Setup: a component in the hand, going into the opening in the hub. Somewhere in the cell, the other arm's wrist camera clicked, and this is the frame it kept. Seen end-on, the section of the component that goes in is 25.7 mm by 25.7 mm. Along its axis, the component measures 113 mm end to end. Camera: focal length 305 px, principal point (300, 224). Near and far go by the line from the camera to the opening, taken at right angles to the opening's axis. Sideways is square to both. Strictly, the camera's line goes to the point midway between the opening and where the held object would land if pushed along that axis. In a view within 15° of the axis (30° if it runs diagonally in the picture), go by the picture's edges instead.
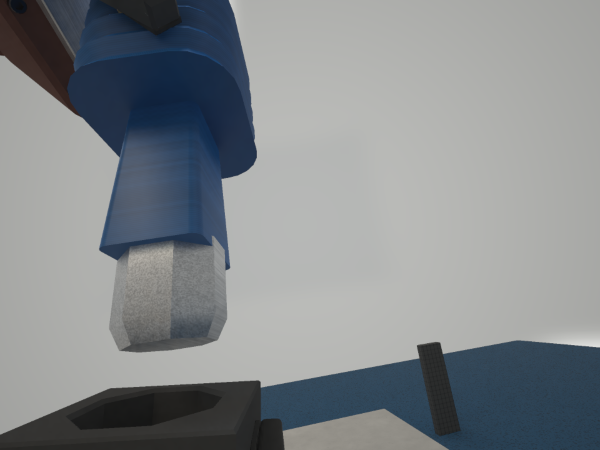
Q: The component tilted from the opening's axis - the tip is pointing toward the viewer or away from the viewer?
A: Toward
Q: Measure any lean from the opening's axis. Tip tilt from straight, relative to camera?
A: 11.4° toward the camera.
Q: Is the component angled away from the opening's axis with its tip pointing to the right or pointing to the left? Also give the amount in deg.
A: Right, 1.3 deg
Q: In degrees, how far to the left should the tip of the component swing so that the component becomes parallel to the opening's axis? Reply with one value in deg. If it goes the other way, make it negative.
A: 1.3
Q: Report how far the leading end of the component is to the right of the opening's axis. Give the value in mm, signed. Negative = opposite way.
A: 3.0
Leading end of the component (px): (171, 345)
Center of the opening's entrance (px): (153, 403)
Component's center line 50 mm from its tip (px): (177, 178)
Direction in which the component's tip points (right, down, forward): [0.14, 0.89, -0.43]
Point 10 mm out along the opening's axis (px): (156, 357)
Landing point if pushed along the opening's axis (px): (167, 402)
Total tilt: 11.5 deg
